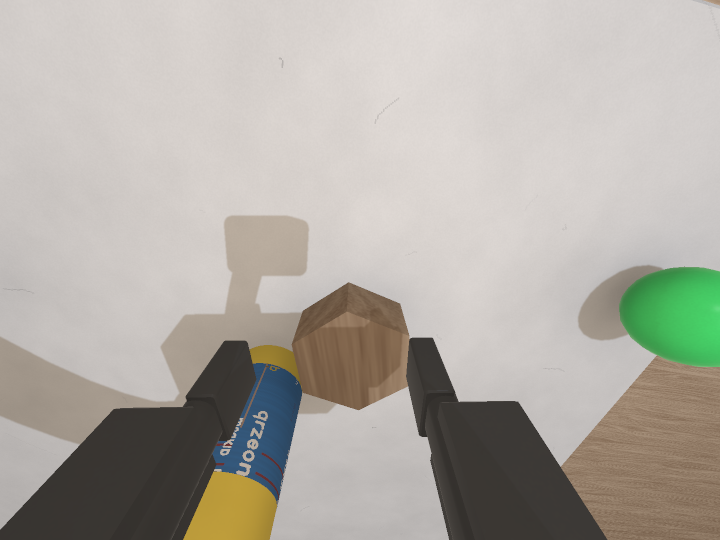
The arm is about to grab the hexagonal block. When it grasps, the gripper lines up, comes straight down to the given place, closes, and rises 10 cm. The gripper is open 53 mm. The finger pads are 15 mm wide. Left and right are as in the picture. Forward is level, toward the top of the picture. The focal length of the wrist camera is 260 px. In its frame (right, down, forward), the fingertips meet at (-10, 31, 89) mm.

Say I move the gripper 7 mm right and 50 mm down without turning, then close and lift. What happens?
It slips out as the fingers close.

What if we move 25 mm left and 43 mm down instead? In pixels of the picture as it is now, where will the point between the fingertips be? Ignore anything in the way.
(287, 295)

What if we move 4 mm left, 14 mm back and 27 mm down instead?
(327, 340)
